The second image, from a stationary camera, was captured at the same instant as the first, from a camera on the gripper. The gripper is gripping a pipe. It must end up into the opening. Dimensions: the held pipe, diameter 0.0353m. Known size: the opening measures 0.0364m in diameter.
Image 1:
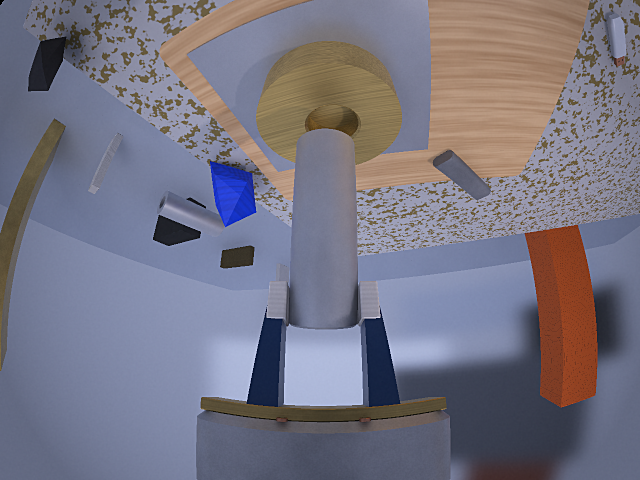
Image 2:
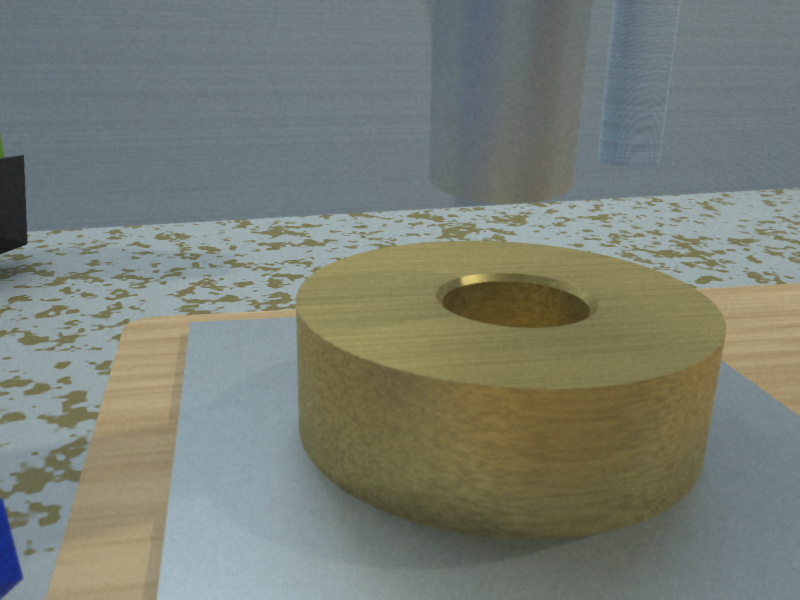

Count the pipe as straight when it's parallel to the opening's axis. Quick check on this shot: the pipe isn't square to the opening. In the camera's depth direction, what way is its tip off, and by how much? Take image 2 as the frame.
Away from the camera, 8°

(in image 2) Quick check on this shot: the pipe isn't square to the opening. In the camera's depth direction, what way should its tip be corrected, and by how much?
Toward the camera, 8°

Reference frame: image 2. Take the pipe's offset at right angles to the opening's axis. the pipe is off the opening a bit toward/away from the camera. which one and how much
away, 8.4 mm

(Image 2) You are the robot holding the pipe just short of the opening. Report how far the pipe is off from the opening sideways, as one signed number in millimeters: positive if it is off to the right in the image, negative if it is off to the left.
-5.8 mm

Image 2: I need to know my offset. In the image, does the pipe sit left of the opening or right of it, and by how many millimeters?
Left of it, 5.8 mm

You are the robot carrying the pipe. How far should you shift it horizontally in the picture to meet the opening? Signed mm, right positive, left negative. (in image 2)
+5.8 mm
